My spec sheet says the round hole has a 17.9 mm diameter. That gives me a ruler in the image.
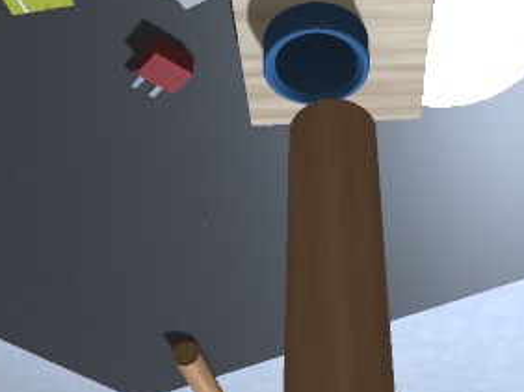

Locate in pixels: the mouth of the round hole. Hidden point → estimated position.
(316, 69)

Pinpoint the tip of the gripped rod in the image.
(332, 133)

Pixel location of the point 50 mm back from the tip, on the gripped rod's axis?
(337, 337)

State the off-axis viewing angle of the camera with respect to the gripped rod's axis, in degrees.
42°

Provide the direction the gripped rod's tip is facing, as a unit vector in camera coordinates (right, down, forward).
[0.00, -0.79, 0.61]

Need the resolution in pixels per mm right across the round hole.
4.7

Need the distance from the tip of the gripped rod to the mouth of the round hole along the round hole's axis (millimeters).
18.6 mm

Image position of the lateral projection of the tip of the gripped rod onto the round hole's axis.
(317, 136)

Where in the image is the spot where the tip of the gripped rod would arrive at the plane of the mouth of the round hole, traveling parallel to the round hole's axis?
(330, 66)

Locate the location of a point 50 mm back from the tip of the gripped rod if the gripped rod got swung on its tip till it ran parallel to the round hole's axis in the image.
(338, 356)

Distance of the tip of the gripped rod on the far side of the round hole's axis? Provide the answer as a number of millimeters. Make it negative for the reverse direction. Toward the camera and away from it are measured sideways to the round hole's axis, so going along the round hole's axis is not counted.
-0.7

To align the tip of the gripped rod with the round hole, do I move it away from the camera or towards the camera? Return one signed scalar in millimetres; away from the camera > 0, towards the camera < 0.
0.7

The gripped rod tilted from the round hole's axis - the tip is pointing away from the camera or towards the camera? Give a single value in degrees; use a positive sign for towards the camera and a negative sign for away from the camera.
-7

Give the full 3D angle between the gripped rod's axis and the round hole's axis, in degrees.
7°
